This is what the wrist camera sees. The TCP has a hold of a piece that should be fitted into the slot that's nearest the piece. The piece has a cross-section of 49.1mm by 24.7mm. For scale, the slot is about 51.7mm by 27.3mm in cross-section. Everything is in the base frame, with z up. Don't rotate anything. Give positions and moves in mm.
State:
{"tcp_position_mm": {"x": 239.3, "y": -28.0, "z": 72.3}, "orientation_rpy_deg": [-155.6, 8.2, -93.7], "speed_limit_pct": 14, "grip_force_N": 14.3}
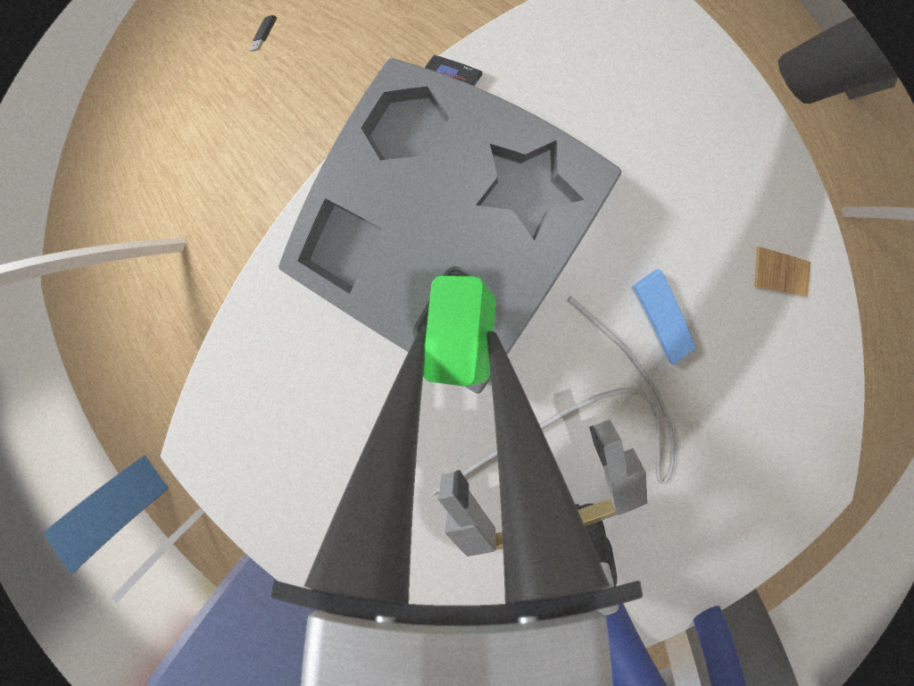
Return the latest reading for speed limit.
14%

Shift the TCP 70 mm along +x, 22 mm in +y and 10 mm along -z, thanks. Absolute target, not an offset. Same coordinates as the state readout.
{"x": 309.3, "y": -6.0, "z": 62.3}
